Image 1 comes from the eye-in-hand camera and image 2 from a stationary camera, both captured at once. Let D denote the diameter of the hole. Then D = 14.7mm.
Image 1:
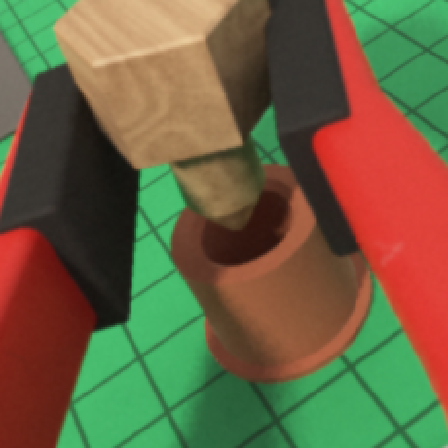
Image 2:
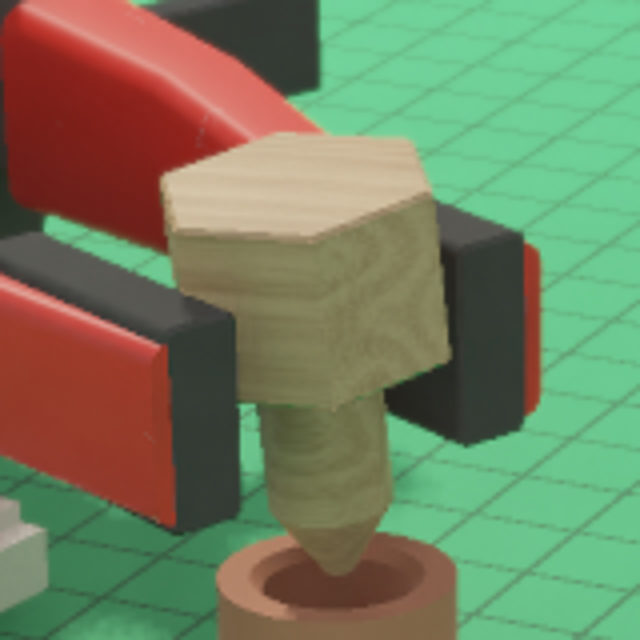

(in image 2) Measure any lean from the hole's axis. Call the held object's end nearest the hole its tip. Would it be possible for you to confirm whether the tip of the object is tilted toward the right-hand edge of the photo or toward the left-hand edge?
It is tilted toward the right-hand edge.

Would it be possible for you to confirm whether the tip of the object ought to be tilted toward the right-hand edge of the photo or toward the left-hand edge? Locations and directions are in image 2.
It ought to be tilted toward the left-hand edge.

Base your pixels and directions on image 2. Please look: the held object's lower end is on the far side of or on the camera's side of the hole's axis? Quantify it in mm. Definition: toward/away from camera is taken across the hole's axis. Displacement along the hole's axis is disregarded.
0.8 mm to the far side

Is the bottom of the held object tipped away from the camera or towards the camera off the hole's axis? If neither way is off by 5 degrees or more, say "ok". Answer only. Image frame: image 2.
ok
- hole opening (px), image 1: x=243, y=220
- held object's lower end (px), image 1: x=238, y=223
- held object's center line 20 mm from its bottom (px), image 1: x=197, y=117
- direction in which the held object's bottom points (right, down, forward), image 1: [0.30, 0.84, 0.46]
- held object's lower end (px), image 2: x=339, y=568
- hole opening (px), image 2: x=337, y=575
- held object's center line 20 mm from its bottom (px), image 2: x=317, y=379
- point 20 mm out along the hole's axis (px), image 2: x=332, y=379
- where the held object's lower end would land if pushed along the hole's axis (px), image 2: x=339, y=571
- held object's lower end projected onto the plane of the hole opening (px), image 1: x=238, y=224

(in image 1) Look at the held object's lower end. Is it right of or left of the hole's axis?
left

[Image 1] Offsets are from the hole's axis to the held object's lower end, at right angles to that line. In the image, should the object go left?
No

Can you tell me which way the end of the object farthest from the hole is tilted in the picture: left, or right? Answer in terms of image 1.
Right

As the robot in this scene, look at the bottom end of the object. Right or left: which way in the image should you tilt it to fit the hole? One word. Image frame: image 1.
right
